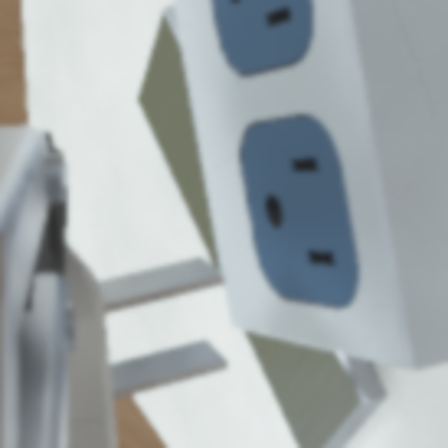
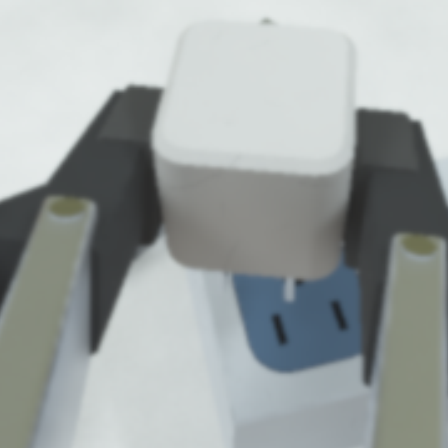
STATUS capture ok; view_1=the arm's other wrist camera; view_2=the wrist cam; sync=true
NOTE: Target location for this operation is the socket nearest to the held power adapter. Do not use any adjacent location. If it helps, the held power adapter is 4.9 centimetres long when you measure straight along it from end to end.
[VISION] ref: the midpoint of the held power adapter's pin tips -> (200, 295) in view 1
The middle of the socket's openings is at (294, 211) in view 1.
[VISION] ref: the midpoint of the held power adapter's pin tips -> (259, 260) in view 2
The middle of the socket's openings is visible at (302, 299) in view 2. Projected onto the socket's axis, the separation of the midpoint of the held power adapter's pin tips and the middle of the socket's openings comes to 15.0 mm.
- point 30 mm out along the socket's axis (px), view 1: (91, 252)
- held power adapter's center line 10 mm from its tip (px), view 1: (132, 312)
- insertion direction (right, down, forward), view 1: [0.95, -0.17, 0.25]
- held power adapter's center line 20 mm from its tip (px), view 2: (260, 198)
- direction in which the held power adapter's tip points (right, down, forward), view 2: [-0.01, 0.74, 0.67]
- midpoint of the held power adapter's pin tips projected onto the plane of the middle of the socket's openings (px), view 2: (257, 300)
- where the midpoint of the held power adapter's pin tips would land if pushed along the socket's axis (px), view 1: (297, 274)

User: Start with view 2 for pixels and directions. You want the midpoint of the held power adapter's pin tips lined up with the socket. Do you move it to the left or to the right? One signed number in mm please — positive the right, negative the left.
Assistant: 9

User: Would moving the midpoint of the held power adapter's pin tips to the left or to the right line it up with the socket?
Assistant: right

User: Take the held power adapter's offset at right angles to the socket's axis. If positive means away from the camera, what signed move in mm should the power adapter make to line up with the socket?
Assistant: +1 mm

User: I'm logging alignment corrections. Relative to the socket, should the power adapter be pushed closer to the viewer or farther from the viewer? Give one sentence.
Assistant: It should be pushed farther from the viewer.

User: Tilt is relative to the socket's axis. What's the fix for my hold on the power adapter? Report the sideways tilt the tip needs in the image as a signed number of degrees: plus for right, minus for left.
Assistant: -2°

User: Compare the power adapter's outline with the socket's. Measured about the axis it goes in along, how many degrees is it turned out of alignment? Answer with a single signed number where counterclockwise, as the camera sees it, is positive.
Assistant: -21 degrees

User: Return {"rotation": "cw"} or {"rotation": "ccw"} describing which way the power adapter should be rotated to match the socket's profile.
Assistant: {"rotation": "ccw"}

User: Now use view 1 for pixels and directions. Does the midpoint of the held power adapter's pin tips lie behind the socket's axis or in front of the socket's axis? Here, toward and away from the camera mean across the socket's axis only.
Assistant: behind

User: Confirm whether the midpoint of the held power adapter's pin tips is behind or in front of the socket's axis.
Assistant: behind
